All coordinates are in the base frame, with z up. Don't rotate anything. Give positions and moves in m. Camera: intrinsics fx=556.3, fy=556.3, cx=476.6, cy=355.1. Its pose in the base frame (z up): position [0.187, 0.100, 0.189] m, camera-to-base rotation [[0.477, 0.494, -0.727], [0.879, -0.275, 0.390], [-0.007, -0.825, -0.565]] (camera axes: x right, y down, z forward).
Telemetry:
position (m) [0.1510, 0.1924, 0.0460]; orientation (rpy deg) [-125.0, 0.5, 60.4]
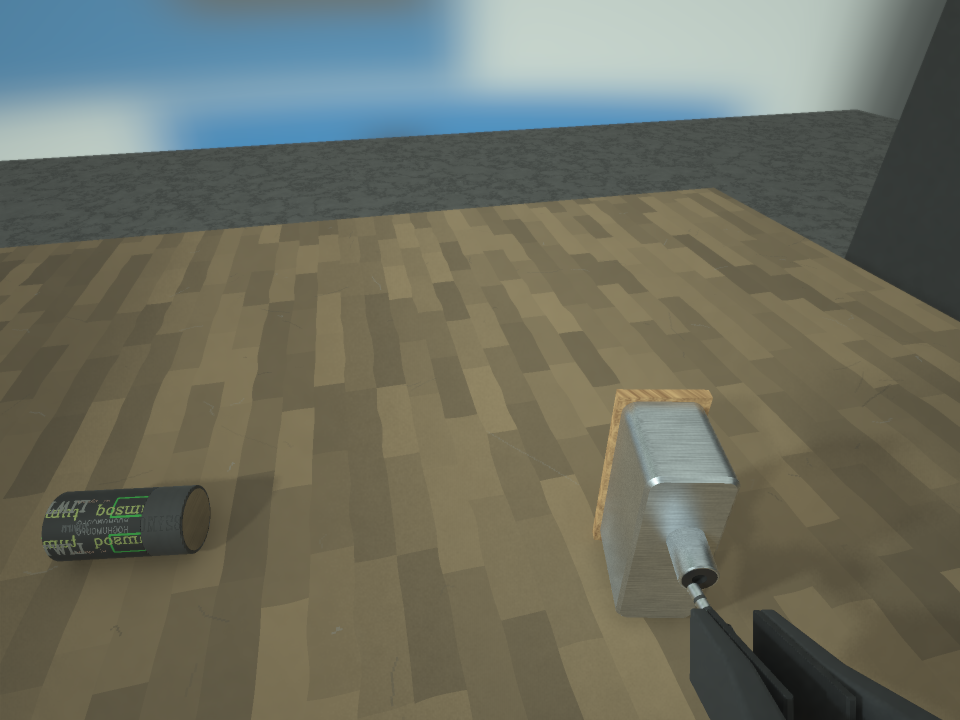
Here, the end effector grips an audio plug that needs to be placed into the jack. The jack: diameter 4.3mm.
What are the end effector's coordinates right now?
[0.1510, 0.1924, 0.0460]
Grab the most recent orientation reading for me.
[-125.0, 0.5, 60.4]
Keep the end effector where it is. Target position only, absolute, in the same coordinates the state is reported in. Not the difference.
[0.1510, 0.1924, 0.0460]
